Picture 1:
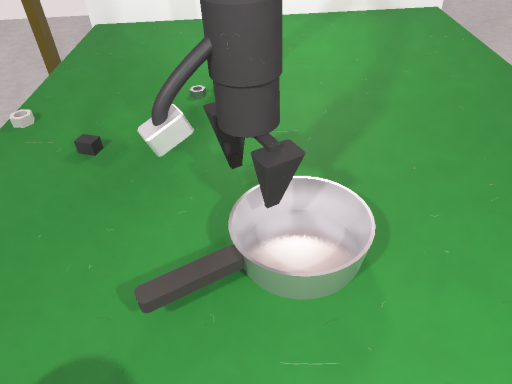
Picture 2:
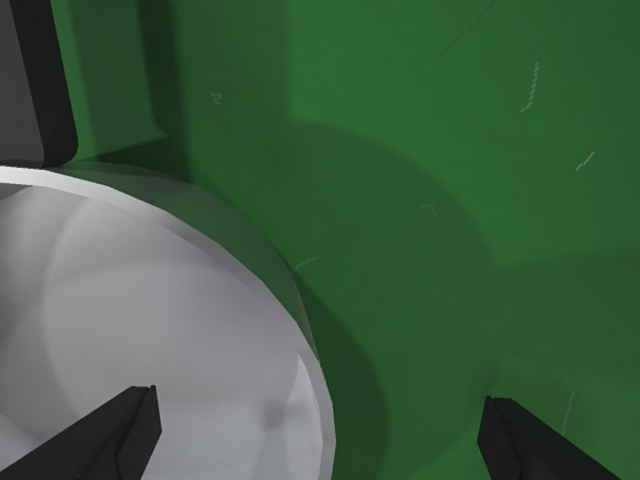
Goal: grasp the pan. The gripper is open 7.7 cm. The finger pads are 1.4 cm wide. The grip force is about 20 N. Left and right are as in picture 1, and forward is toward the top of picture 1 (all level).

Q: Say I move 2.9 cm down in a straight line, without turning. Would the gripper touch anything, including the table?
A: No
